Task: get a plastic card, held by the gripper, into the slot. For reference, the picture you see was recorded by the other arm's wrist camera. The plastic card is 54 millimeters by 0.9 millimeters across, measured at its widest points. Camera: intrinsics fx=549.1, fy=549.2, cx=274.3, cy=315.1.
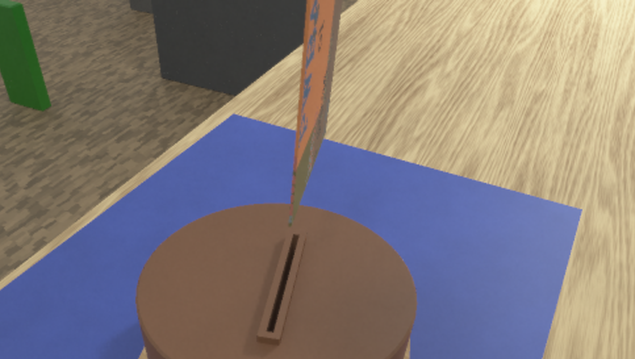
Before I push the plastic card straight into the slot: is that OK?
No. Tilt the plastic card's rear end 2.9° further from the camera, pivoting on its leading end. Twist it 3.1° anticlockwise, as seen from its rear end. Shift the plastic card 6.7 mm to the left and 1.2 mm nearer to the camera. Then push it straight in.
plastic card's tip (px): [308, 175]
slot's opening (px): [284, 278]
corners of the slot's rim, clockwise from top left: [293, 234], [299, 234], [273, 332], [266, 331]
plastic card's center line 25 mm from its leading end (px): [316, 101]
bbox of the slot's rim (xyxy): [266, 234, 299, 332]
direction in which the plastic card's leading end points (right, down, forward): [-0.05, 0.66, 0.75]
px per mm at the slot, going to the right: 2.6
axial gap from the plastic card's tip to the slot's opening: 44.2 mm
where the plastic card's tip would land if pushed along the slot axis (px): [302, 277]
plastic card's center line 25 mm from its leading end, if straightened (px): [313, 99]
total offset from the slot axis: 6.8 mm
